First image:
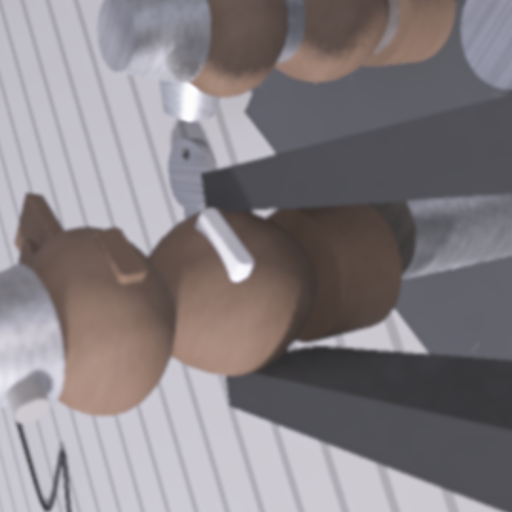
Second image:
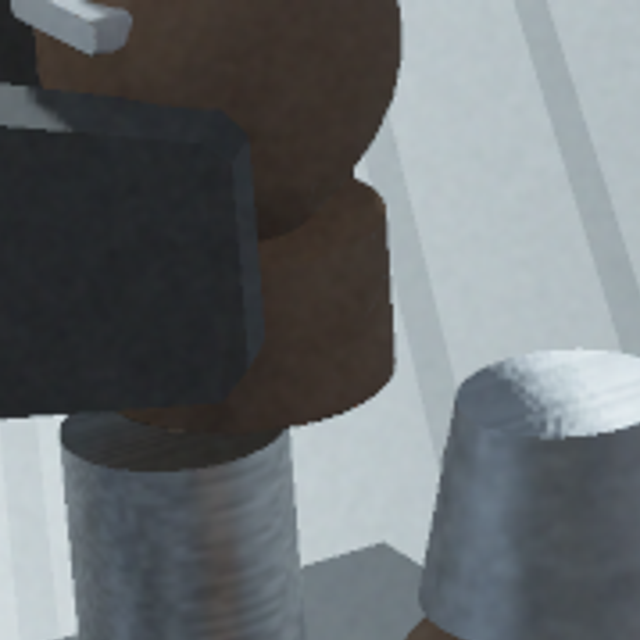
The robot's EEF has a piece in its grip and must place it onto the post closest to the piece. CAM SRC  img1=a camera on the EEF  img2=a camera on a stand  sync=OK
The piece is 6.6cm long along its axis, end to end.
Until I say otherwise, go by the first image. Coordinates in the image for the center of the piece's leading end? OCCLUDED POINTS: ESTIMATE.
[353, 262]
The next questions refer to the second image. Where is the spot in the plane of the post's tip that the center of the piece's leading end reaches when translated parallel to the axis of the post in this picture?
[246, 400]
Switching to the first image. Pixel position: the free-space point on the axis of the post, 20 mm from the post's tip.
[266, 253]
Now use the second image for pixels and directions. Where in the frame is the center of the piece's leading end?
[244, 376]
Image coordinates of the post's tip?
[173, 425]
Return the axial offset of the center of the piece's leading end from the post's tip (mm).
1.7 mm
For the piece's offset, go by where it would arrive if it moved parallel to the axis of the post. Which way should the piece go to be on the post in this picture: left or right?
left
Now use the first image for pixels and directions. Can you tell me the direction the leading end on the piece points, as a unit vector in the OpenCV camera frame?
[0.90, -0.18, 0.40]
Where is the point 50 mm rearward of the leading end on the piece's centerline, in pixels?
[55, 329]
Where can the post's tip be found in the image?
[377, 231]
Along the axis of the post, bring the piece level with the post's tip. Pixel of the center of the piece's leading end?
[362, 260]
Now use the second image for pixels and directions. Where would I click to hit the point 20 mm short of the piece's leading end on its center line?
[222, 88]
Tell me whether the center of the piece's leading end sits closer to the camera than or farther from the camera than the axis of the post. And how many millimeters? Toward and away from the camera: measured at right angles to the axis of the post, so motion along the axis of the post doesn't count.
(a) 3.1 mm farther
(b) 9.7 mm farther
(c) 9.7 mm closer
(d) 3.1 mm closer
a
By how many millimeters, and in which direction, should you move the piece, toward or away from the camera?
3.1 mm toward the camera
